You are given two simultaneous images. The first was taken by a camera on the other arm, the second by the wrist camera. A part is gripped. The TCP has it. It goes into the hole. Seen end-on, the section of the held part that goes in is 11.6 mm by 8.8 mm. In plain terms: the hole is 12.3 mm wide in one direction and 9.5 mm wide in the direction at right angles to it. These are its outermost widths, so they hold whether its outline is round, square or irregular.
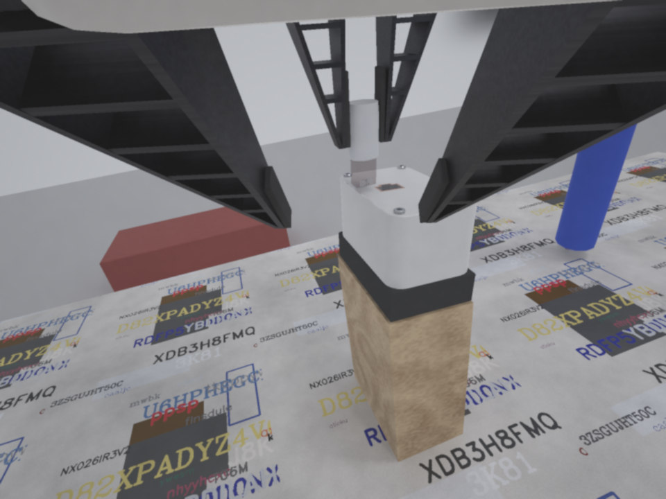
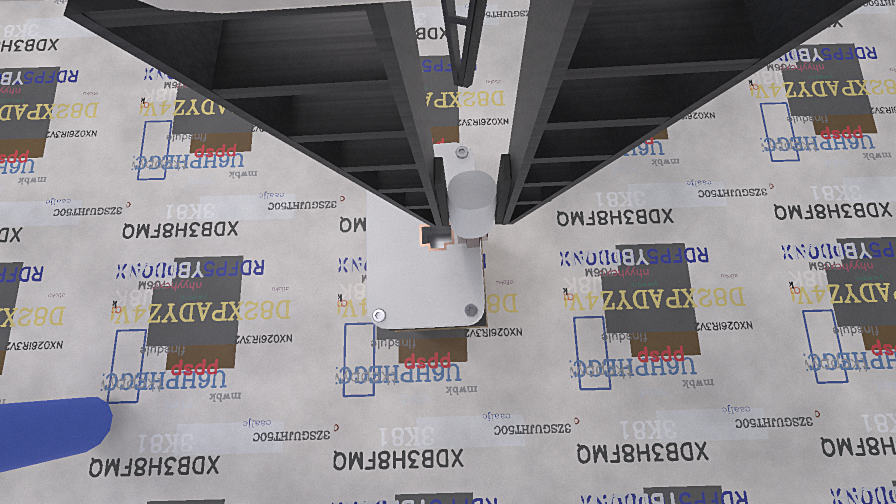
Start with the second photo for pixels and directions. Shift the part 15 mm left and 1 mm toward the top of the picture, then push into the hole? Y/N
No. Tilt the part's rear end 5 degrees toward the bottom of the picture, pivoting on its tip. Roll it 4 degrees clockwise, as seen from its rear end. Then make that move, and slide it straight in.
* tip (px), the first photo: [363, 184]
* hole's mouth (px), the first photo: [389, 187]
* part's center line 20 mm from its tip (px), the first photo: [363, 147]
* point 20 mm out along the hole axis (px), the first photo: [390, 150]
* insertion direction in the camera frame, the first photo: [0.05, 0.88, 0.46]
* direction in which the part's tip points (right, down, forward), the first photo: [0.06, 0.84, 0.54]
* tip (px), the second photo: [471, 234]
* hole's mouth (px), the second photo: [436, 234]
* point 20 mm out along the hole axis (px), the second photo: [430, 221]
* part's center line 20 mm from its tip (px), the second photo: [471, 216]
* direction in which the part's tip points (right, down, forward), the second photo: [0.06, 0.28, 0.96]
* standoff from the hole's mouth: 3 mm
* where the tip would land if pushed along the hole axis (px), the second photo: [471, 236]
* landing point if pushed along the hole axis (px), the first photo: [363, 190]
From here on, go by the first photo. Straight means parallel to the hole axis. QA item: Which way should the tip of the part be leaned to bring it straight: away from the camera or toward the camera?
The tip should be leaned 5° toward the camera.
